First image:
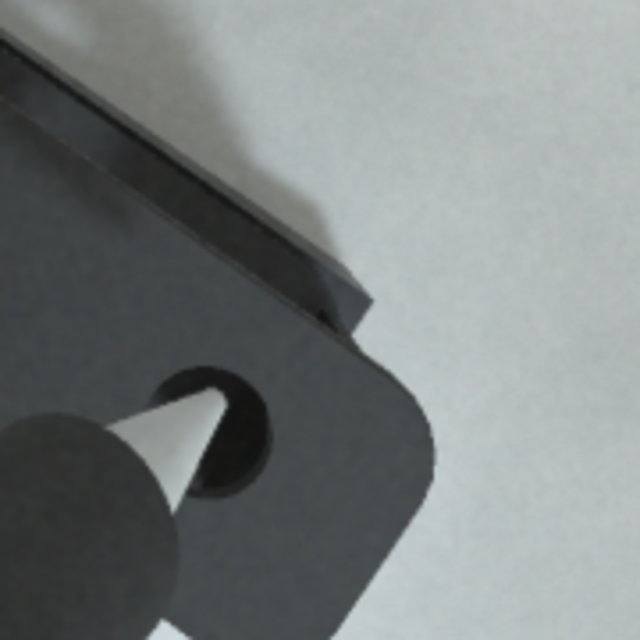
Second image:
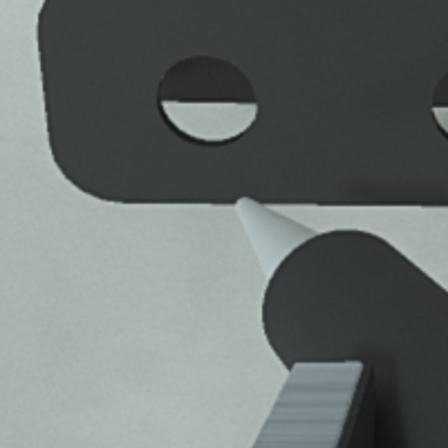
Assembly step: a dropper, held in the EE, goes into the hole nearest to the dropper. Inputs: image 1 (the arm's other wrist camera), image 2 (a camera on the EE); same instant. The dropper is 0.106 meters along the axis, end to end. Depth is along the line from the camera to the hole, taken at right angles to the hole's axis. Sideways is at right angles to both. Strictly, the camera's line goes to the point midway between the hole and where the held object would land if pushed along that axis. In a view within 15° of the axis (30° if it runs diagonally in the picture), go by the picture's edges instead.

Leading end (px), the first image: [213, 402]
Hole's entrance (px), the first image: [207, 432]
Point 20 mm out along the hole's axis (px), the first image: [243, 517]
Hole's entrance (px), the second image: [206, 102]
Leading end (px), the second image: [244, 206]
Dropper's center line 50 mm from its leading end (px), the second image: [366, 331]
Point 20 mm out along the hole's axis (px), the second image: [177, 159]
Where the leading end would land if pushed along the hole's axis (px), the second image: [266, 148]
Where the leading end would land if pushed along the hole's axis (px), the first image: [182, 333]
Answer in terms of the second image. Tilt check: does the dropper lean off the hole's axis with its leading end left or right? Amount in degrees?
Left, 17°
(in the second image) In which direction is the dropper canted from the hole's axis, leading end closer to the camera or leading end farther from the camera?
Farther
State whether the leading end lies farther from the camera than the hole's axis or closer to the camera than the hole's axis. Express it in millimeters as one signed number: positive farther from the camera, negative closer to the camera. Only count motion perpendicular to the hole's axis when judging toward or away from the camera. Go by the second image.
3.1
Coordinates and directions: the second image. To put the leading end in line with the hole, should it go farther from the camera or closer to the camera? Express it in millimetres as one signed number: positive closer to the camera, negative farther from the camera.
3.1
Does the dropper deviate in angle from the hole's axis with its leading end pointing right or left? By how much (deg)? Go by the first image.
Right, 20°
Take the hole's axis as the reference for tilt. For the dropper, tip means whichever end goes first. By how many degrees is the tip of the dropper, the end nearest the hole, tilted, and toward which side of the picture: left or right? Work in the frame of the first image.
20° to the right
